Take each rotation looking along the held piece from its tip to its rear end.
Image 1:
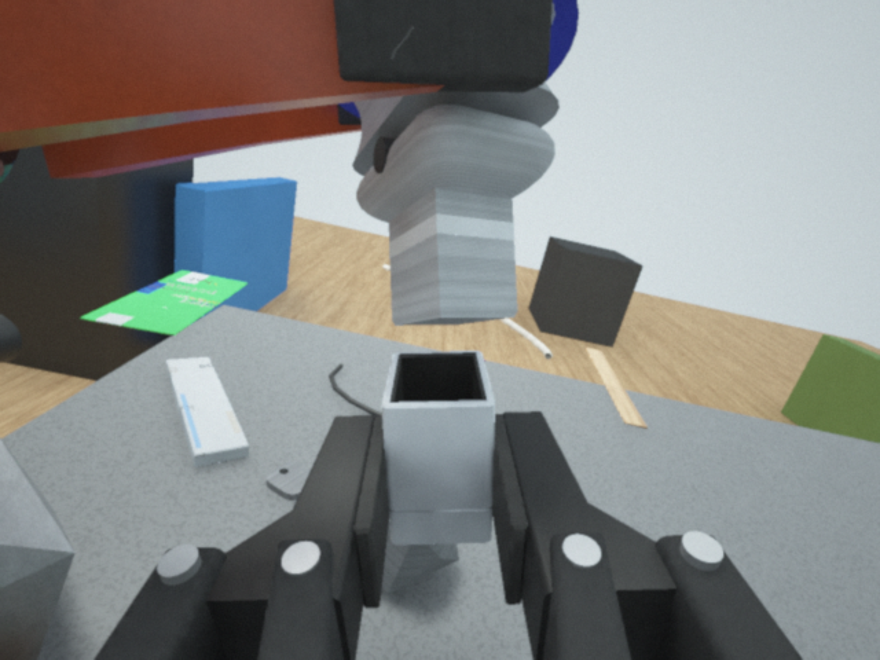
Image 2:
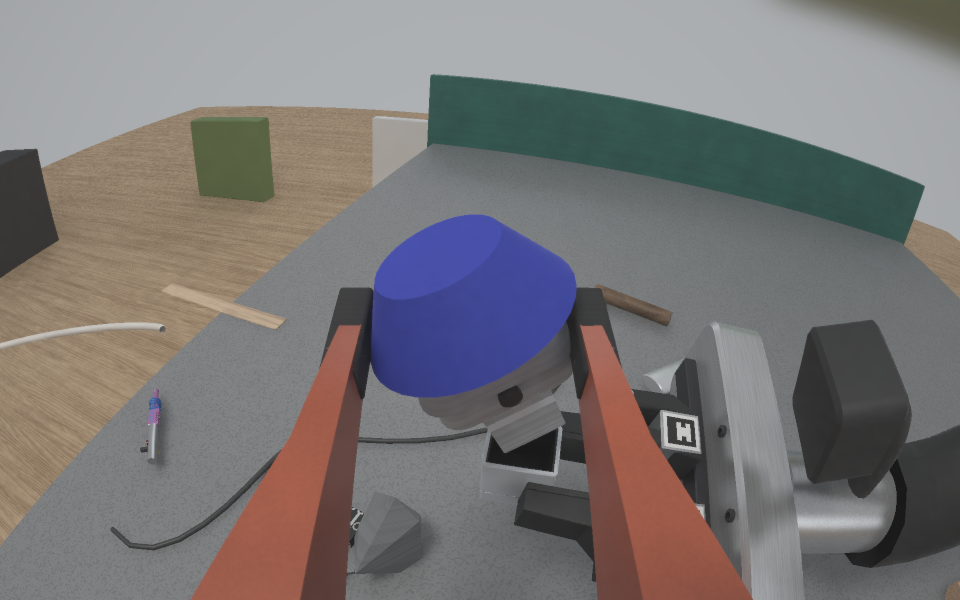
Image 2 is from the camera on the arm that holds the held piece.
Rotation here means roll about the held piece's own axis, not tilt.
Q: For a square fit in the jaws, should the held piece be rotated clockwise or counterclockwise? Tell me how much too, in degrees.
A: 15.7 degrees counterclockwise
